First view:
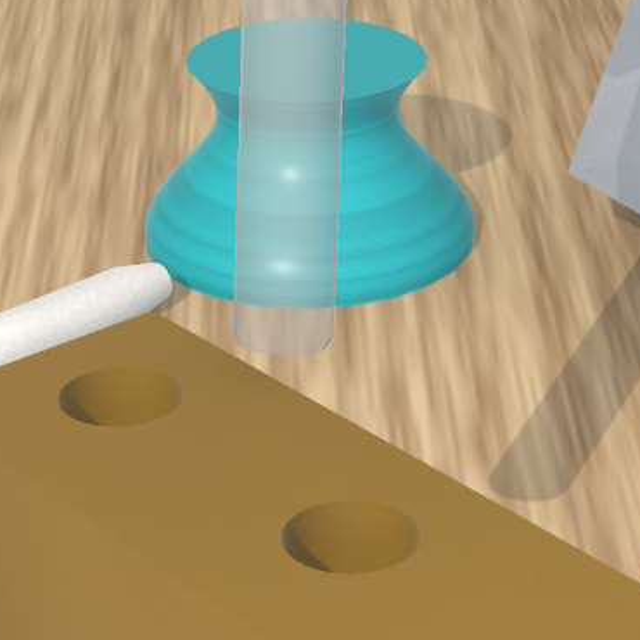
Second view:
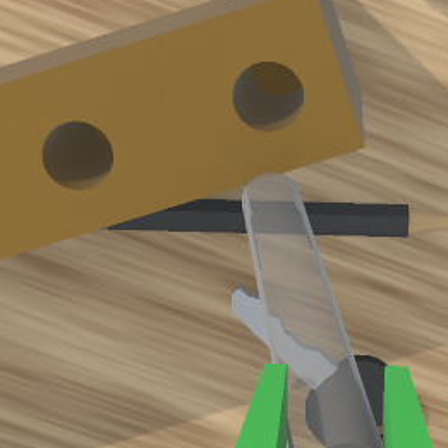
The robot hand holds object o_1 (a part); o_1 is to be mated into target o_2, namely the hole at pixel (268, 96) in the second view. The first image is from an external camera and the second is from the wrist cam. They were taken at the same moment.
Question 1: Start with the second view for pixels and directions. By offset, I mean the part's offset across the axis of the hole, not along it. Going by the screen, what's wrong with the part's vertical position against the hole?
It's low

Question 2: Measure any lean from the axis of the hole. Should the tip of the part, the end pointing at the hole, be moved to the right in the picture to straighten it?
Yes

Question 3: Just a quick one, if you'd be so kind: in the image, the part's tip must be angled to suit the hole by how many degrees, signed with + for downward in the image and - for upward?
+7°
